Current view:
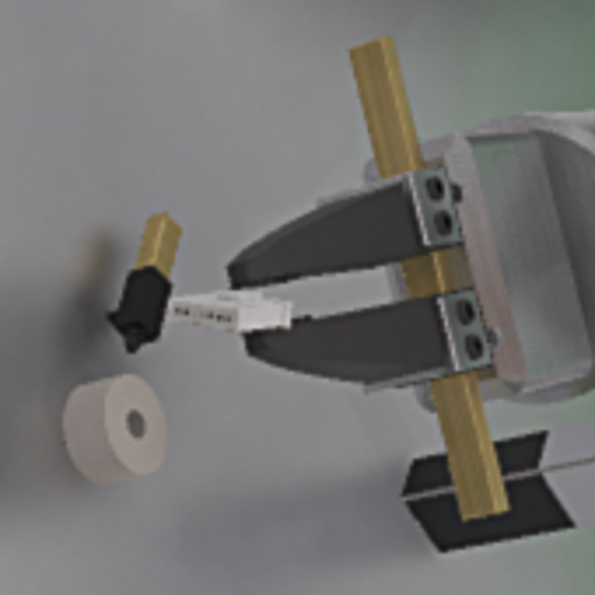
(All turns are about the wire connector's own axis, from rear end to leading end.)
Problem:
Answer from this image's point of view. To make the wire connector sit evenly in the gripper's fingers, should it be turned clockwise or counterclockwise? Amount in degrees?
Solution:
20° counterclockwise

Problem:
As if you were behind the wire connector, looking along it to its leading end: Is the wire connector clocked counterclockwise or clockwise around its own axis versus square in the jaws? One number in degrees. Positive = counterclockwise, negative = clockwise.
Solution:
20

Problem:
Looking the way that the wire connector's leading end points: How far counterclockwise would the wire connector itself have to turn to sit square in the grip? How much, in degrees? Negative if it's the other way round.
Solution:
-20

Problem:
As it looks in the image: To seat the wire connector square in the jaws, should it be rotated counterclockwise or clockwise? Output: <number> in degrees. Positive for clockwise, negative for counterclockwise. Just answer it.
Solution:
-20
